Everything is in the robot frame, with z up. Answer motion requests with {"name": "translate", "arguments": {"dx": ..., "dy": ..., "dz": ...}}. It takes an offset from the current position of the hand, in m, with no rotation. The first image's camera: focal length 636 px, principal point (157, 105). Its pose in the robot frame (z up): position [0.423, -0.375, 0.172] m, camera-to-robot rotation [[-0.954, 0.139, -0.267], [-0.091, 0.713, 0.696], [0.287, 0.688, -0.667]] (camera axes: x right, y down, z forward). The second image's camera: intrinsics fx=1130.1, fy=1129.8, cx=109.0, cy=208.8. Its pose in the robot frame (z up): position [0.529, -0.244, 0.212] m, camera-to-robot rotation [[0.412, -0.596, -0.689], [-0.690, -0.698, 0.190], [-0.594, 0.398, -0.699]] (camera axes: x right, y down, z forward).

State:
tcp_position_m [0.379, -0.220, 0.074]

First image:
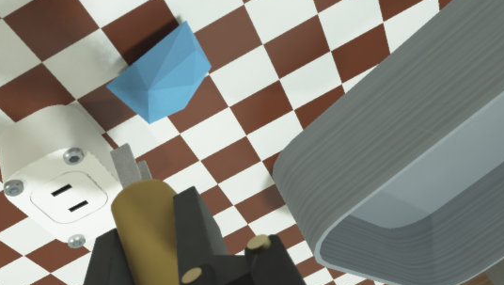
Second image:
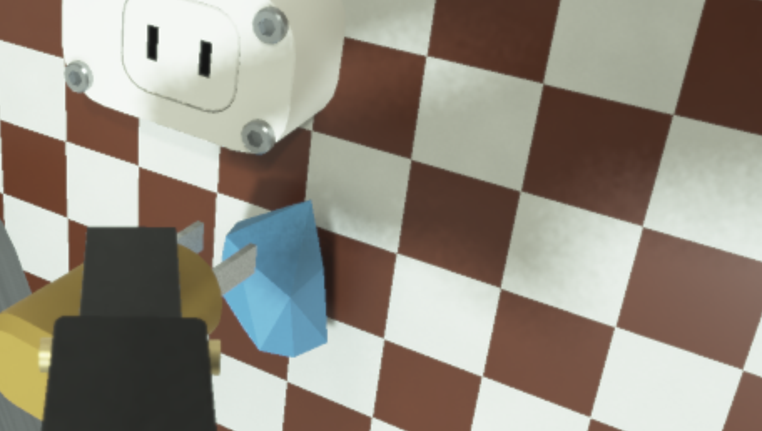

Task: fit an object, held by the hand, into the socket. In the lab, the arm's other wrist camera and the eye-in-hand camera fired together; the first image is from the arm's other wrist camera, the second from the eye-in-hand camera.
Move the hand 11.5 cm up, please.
{"name": "translate", "arguments": {"dx": 0.000, "dy": 0.000, "dz": 0.115}}
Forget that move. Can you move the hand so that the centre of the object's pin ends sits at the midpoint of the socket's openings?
{"name": "translate", "arguments": {"dx": 0.016, "dy": 0.035, "dz": -0.014}}
